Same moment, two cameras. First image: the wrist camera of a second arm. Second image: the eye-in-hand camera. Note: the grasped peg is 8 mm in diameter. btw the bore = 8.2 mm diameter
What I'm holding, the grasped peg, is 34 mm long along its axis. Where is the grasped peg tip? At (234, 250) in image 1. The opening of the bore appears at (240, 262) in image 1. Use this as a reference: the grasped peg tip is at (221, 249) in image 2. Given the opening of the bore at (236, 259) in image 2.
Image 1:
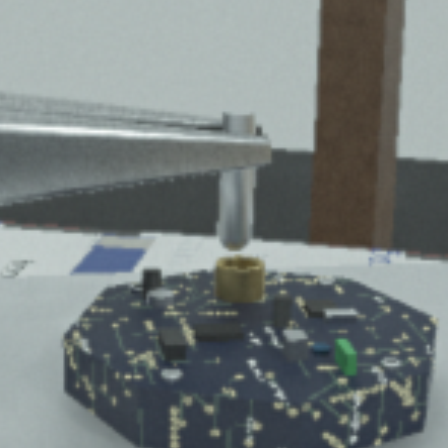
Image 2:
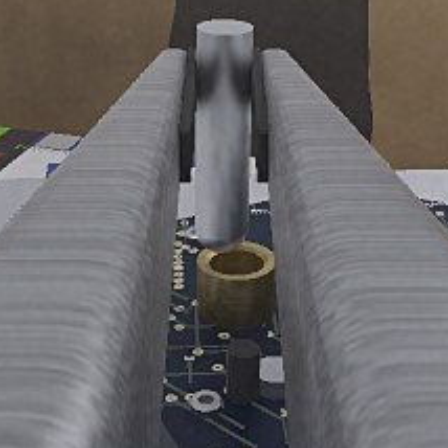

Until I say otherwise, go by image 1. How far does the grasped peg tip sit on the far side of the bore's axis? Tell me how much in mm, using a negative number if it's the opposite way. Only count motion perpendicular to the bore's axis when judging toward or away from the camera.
2
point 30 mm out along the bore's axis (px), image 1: (244, 140)
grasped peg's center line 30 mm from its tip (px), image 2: (224, 57)
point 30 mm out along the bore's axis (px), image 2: (237, 70)
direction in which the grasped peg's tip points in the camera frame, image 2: [-0.02, 0.96, 0.26]
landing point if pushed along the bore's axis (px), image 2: (221, 263)
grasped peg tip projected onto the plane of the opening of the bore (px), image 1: (234, 259)
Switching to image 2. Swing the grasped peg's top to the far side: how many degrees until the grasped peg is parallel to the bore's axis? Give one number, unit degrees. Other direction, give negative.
-0.3
